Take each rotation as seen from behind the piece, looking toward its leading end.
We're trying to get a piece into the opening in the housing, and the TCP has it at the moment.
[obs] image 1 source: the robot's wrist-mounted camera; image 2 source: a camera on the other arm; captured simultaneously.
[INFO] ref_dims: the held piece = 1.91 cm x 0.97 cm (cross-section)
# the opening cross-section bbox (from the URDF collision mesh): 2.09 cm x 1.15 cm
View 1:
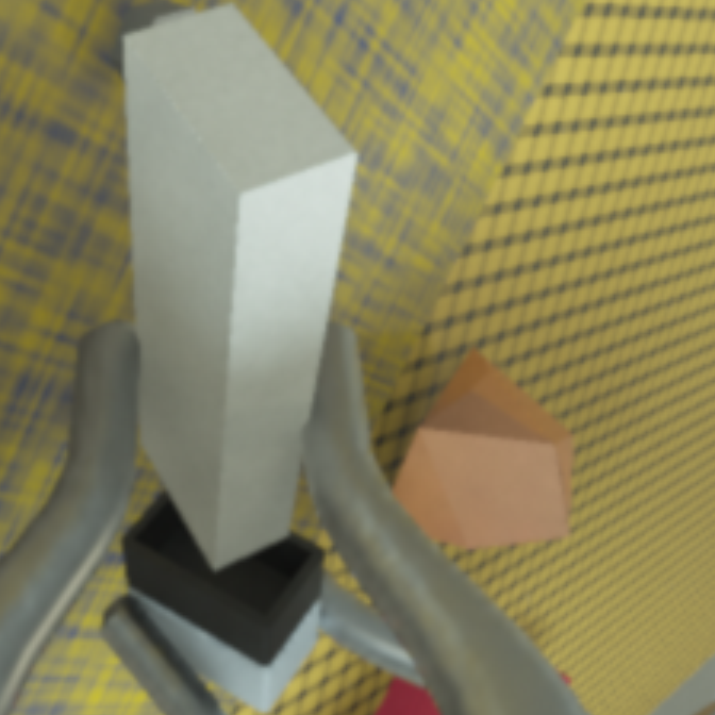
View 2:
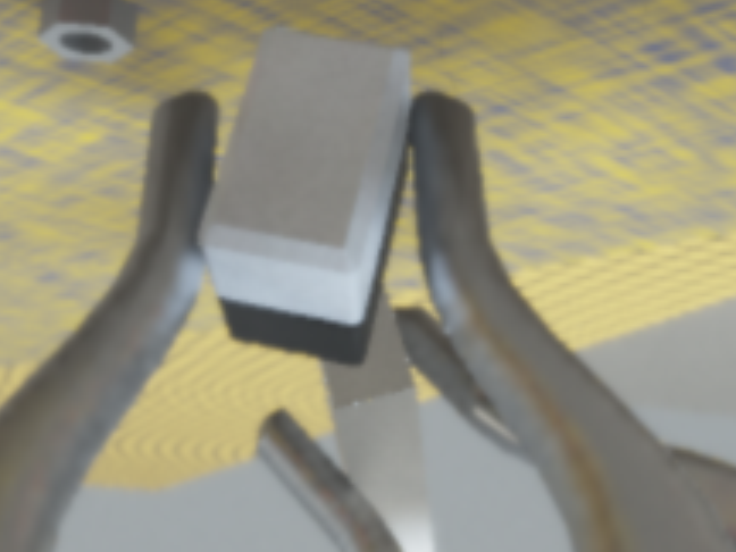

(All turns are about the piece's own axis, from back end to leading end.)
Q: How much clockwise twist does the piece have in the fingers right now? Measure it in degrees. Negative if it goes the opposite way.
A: -27
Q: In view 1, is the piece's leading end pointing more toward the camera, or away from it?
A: away
